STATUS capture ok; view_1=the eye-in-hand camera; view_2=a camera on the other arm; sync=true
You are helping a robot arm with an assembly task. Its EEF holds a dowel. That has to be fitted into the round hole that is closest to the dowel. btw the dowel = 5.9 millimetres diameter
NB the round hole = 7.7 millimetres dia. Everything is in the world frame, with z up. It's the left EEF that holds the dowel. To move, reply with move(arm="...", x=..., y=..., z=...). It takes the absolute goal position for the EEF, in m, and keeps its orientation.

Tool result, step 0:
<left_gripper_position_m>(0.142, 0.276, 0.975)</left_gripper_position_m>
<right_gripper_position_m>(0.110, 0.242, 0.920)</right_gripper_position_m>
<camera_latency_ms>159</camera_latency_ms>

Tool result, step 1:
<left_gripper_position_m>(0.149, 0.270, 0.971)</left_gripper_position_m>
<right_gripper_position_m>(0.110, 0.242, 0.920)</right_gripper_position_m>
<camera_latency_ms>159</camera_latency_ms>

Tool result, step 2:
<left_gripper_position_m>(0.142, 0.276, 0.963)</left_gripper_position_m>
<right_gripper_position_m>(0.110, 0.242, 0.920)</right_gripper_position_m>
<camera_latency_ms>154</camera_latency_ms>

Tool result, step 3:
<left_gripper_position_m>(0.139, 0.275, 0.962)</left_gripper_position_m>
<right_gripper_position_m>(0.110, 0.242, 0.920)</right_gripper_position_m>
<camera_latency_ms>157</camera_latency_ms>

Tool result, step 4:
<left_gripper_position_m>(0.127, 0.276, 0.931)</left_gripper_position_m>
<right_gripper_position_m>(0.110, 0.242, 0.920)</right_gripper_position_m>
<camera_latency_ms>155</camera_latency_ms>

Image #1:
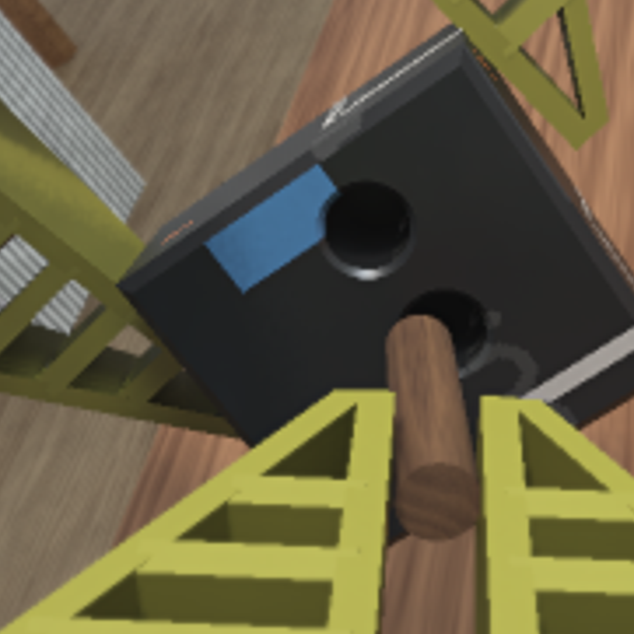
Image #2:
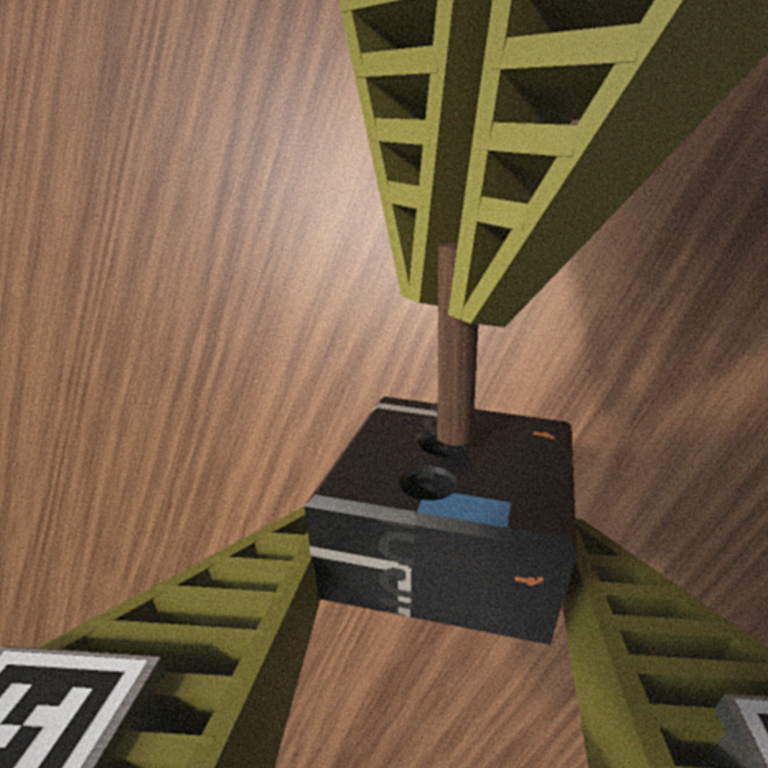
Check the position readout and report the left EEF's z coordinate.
0.931
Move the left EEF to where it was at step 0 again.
move(arm="left", x=0.142, y=0.276, z=0.975)
